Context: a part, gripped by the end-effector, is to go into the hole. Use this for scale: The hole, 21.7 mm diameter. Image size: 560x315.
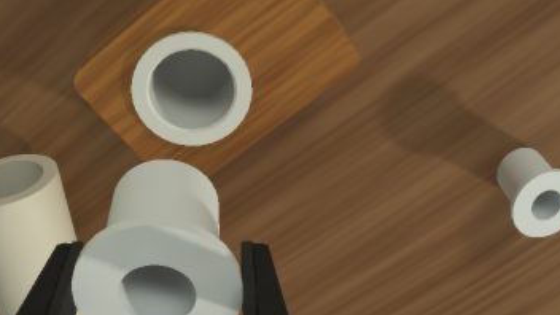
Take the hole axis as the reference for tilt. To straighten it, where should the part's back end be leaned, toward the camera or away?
It should be leaned toward the camera.
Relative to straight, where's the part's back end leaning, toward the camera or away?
It's leaning away from the camera.
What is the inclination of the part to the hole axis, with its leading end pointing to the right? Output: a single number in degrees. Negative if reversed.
-2
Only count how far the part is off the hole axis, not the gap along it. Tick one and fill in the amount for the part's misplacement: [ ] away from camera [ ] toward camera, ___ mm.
Toward camera, 2.2 mm
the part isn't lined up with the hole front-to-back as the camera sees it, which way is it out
forward, toward the camera
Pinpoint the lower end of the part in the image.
(165, 205)
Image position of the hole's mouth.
(191, 91)
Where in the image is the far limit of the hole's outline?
(185, 129)
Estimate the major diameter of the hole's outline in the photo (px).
86 px
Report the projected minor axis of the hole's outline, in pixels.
79 px
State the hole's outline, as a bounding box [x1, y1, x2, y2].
[148, 50, 234, 130]
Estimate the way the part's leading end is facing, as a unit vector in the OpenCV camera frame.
[-0.02, -0.52, 0.86]
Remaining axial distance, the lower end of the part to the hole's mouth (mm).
59.5 mm
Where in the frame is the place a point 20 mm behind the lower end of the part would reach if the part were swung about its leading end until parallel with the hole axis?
(154, 278)
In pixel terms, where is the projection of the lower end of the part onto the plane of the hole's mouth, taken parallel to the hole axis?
(185, 82)
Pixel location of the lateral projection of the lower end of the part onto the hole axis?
(174, 218)
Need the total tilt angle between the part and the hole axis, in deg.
3 deg
